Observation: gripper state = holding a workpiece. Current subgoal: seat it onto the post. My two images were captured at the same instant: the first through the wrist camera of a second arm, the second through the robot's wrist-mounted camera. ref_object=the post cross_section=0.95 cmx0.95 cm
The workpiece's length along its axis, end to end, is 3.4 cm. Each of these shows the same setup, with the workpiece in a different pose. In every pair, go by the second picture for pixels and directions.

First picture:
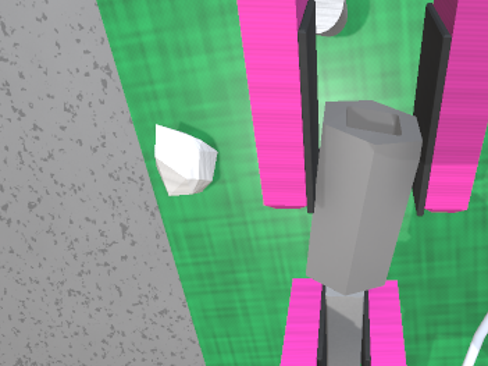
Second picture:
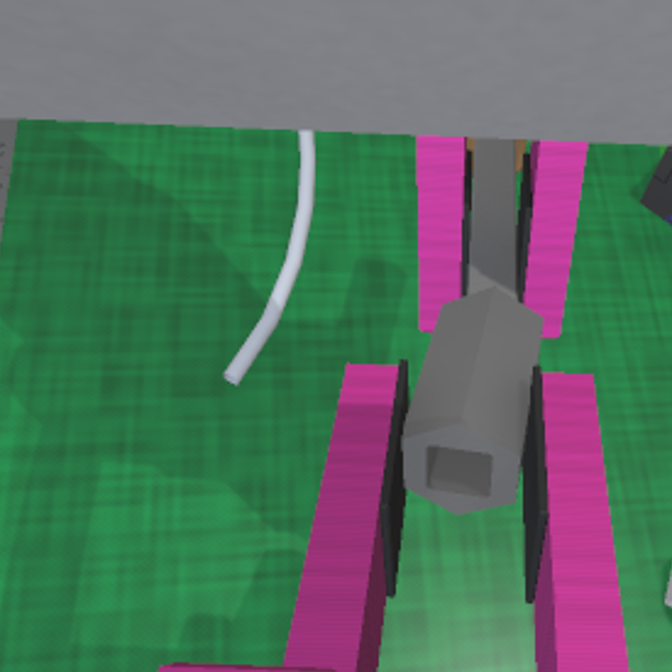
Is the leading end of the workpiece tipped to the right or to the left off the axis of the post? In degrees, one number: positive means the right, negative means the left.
7.7

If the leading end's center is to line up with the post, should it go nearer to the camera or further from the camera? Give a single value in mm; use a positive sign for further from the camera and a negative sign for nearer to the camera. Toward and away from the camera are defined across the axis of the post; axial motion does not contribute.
4.4

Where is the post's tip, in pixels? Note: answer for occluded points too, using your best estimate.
(490, 321)

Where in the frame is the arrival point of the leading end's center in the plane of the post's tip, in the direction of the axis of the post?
(492, 303)

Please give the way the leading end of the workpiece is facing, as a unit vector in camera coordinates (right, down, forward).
[0.15, -0.72, 0.67]

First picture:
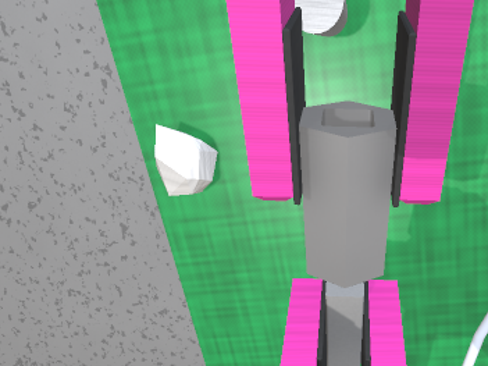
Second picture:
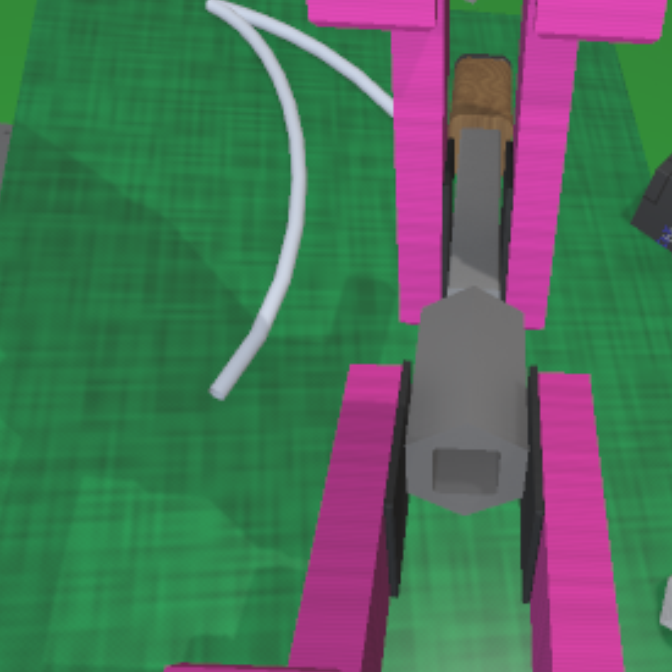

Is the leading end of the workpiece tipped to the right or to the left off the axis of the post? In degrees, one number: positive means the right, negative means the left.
0.0

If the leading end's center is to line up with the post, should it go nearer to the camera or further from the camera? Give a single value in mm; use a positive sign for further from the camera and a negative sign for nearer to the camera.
0.0

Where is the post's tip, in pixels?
(472, 310)

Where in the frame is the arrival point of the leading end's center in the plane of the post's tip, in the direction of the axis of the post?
(472, 310)

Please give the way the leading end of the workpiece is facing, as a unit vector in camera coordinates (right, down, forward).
[0.02, -0.73, 0.69]

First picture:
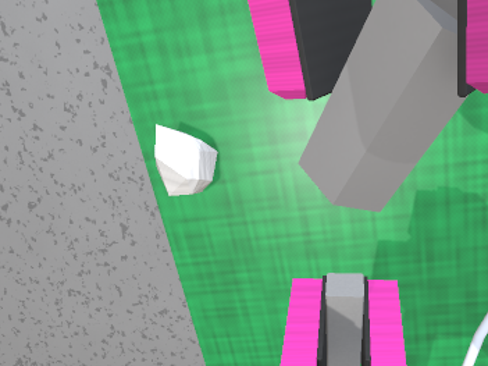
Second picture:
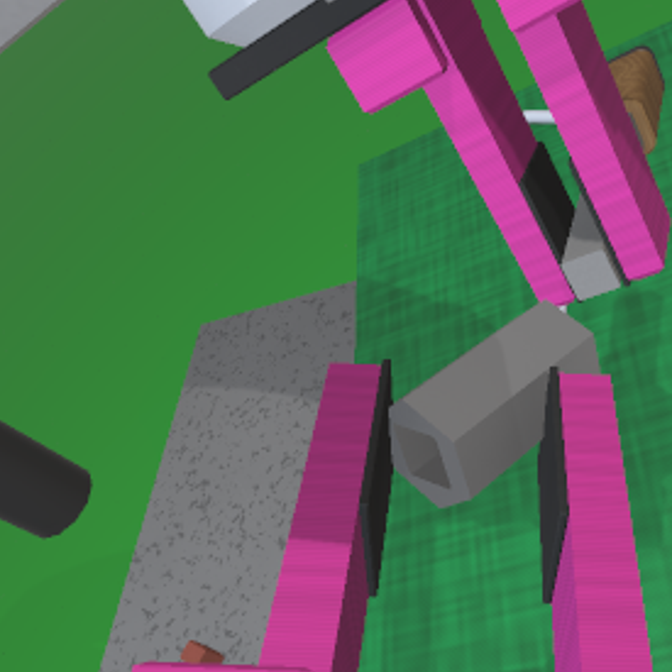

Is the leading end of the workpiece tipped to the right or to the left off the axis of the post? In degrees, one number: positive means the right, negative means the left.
29.2

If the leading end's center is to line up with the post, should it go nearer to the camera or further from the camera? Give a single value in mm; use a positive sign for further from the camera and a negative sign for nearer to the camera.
4.2

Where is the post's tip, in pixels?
(590, 275)

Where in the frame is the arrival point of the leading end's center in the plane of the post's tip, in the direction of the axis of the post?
(581, 255)

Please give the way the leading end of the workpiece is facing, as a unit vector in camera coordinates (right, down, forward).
[0.67, -0.54, 0.51]

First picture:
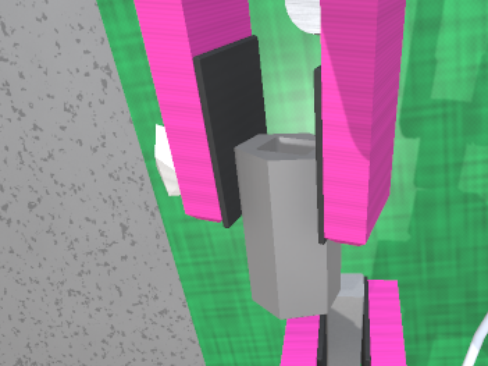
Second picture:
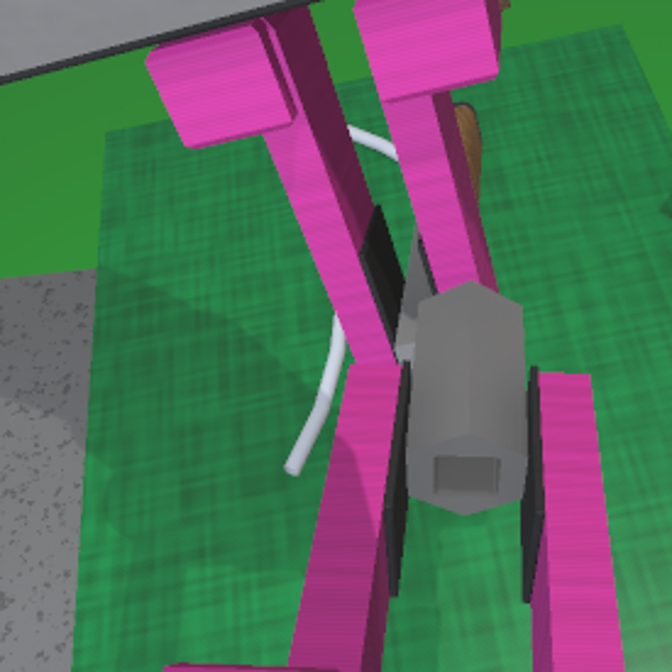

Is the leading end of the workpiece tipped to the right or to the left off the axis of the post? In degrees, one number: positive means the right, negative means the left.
-1.7

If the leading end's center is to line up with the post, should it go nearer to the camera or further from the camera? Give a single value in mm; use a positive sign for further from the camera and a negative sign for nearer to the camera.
11.8

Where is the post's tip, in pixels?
(424, 362)

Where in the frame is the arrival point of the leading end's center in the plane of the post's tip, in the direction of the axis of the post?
(470, 315)

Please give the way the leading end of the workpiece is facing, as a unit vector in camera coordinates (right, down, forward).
[0.01, -0.78, 0.62]
